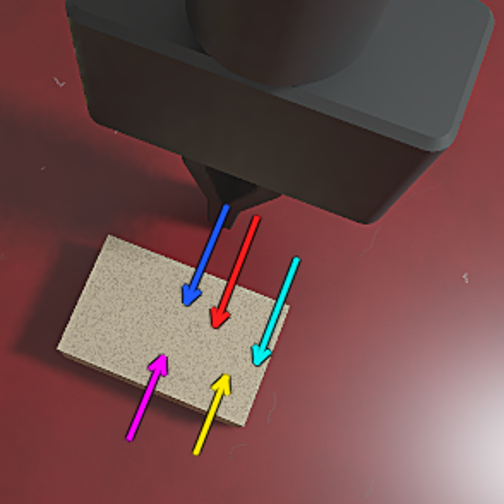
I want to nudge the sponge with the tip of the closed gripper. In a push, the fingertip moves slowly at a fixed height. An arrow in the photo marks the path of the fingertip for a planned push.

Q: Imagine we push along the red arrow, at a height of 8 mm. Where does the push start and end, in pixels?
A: From (256, 217) to (215, 324)

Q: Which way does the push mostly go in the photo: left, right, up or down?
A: down

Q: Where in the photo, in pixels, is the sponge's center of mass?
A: (173, 332)

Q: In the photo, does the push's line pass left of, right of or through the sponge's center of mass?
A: Right of it

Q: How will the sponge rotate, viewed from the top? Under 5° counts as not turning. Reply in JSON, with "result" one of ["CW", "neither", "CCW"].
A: {"result": "CW"}
